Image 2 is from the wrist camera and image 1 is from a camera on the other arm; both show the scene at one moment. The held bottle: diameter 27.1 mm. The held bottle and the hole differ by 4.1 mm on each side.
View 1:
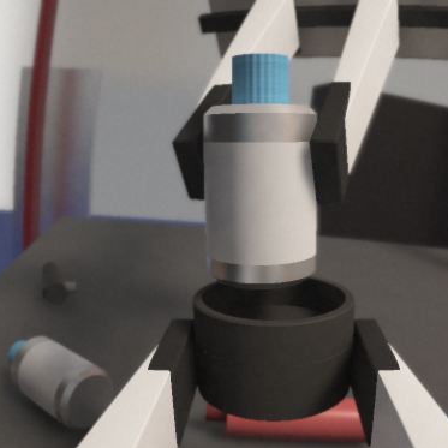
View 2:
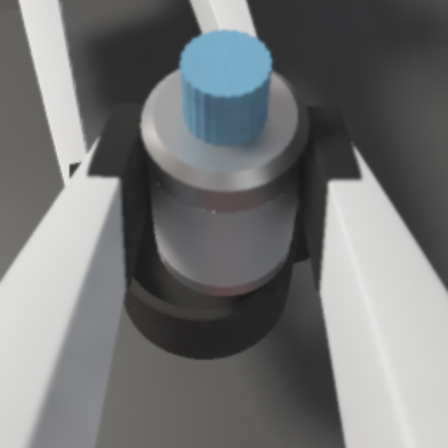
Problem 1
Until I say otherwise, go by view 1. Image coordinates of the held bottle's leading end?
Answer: (261, 275)

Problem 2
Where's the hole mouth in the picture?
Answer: (273, 295)

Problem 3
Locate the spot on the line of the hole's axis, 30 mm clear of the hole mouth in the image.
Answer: (273, 172)

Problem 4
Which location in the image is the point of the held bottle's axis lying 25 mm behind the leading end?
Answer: (260, 176)

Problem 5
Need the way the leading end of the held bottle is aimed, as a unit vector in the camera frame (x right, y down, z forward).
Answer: [0.00, 0.95, 0.30]

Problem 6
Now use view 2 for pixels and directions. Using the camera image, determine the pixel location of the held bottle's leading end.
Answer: (223, 240)

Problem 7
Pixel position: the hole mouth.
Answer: (203, 233)

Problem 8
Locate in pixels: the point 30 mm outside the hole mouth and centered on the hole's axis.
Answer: (200, 151)

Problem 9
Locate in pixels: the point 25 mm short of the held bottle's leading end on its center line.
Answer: (224, 172)

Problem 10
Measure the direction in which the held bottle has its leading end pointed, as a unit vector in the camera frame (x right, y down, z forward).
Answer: [0.00, 0.68, 0.73]

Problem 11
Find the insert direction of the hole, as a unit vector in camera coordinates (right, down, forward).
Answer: [0.00, 0.68, 0.73]

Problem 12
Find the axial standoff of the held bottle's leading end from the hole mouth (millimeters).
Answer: 4 mm

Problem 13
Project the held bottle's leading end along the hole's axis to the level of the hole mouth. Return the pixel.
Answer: (223, 248)

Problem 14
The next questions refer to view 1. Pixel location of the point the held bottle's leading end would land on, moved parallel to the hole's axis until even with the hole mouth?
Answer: (261, 289)

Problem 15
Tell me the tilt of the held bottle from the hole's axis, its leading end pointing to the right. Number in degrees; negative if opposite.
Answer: +0.1

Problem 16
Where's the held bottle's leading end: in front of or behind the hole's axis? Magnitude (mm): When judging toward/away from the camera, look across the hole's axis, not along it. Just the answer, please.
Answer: Behind, 5 mm

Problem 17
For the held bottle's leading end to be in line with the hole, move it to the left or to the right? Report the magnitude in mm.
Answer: Right, 3 mm

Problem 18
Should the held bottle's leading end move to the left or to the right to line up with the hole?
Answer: Right
